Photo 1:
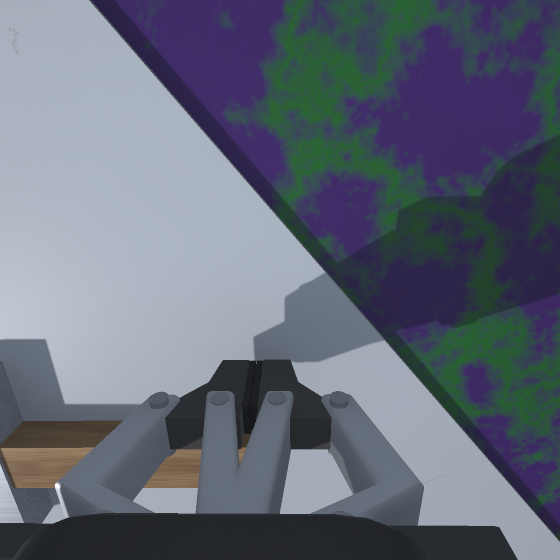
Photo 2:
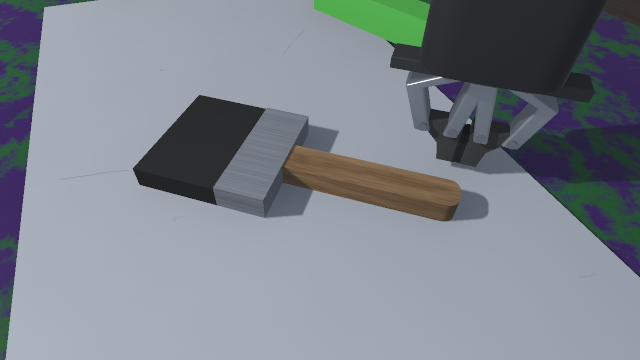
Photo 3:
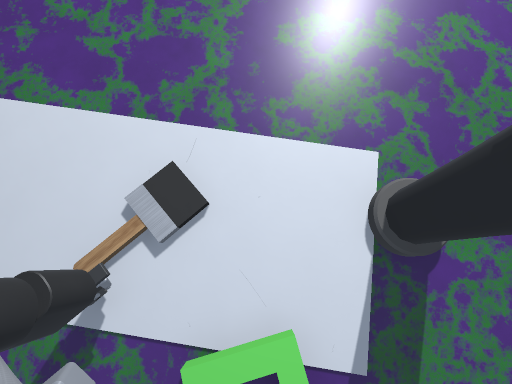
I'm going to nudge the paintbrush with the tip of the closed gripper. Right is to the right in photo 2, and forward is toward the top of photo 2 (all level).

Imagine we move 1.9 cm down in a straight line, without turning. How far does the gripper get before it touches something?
About 0.7 cm
